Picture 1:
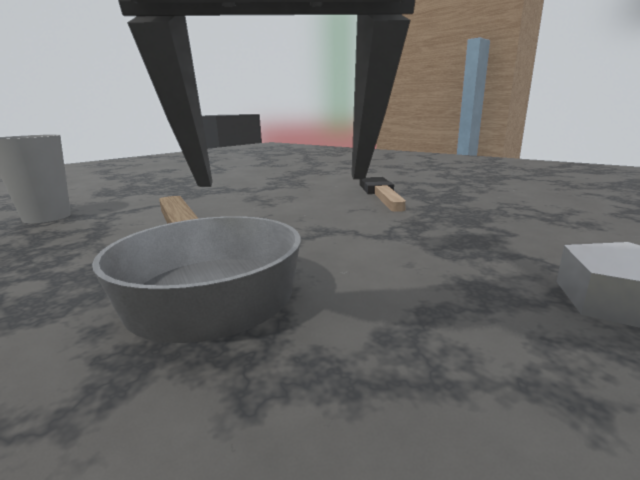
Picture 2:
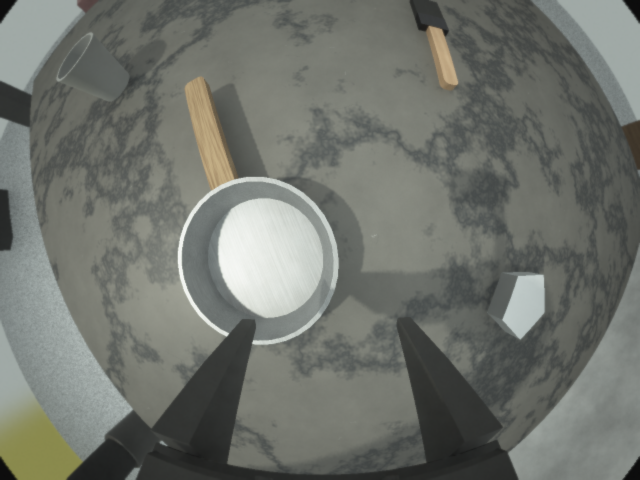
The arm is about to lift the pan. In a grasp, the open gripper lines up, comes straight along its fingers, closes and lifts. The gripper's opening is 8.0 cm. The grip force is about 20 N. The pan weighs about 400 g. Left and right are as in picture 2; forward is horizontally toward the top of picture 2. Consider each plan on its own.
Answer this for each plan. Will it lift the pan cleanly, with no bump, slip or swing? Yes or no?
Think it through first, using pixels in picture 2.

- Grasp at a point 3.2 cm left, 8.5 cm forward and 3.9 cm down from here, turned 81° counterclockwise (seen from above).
Open fingertips: [272, 240] and [289, 133]
Their height above the table: 4.4 cm
Way in: clear.
Between the pads: nothing. They close 0.6 cm short of it.
Answer: No

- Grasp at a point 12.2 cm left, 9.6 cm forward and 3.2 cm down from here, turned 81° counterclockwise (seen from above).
Open fingertips: [163, 227] and [182, 130]
Their height above the table: 5.1 cm
Way in: clear.
Between the pads: nothing. They close 3.4 cm to the side of it.
Answer: No
